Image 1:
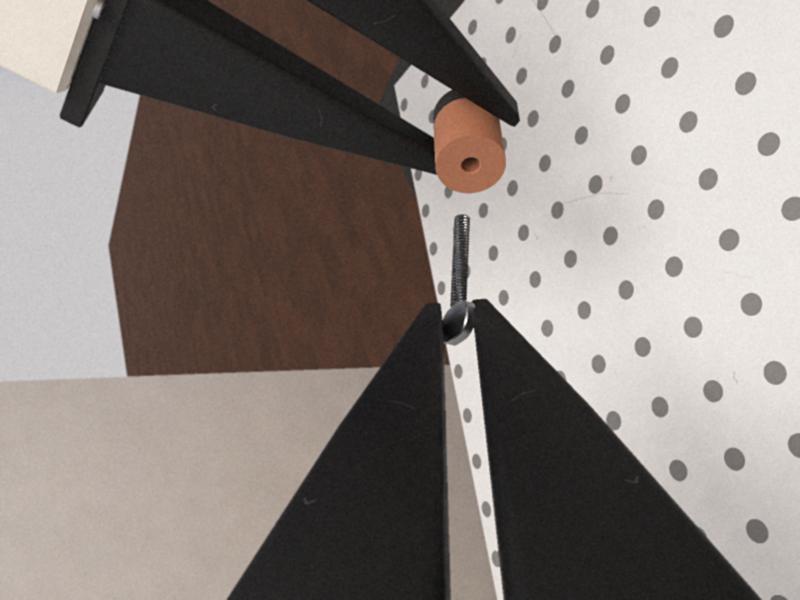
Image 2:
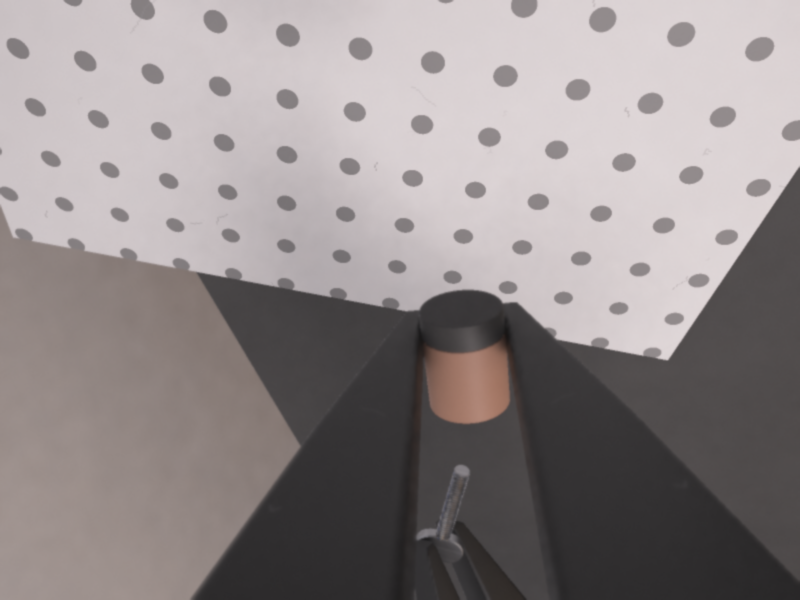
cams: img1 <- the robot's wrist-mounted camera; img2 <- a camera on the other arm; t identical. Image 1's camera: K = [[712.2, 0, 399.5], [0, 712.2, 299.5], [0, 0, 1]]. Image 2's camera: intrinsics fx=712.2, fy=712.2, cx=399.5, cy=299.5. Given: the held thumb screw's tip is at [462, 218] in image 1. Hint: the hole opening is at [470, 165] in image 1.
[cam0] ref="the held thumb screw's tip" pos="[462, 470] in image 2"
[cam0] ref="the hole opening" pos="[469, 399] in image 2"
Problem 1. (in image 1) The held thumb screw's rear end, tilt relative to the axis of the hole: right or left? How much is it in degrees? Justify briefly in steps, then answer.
Tip at [462, 218]
30 mm back along its center line: [457, 330]
If it were straight, that would be at [469, 308]
The difference has a component of 15.0 px left
At about 4.53 px/mm, that's 15.0 / 4.53 = 3.3 mm
Its rear end leans asin(3.3 / 30) = 6° that way, so its tip points right
So: Left, 6°
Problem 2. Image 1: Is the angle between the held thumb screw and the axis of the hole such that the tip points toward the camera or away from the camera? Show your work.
If it were straight, the held thumb screw would be seen about 40° from end-on
It's seen about 57° from end-on
Its rear end leans 57 - 40 = 17° away from the camera, so its tip points toward the camera
So: Toward
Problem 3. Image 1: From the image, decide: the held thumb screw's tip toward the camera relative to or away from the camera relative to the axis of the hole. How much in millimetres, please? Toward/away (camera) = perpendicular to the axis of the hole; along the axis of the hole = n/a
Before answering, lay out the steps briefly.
Image 1: tip at [462, 218], hole at [470, 165]
Image 2: tip at [462, 470], hole at [469, 399]
Let g be the gap along the axis, d the offset away from image 1's camera, and s the offset to the right in image 1
s ≈ -3.4 mm
In image 1 it looks 12.4 mm out along the axis: 0.59 g + 0.81 d + 0.01 s = 12.4
In image 2 it looks 16.7 mm out along the axis: 0.83 g - 0.37 d - 0.41 s = 16.7
Solving: g = 19.1 mm, d = 1.4 mm
So: Away, 1.4 mm
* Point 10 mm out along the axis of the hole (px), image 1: [473, 189]
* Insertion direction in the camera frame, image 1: [0.01, -0.73, 0.69]
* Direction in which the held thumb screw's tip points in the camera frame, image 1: [0.07, -0.90, 0.43]
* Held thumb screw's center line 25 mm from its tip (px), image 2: [441, 538]
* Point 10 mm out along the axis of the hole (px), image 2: [473, 435]
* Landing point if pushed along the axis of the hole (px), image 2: [455, 404]
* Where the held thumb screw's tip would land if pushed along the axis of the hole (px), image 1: [458, 171]
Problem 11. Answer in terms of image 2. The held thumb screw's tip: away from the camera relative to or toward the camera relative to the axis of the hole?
Toward
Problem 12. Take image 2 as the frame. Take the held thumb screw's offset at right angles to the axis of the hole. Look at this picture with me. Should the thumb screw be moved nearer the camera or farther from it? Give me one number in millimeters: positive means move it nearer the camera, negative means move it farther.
-1.5 mm
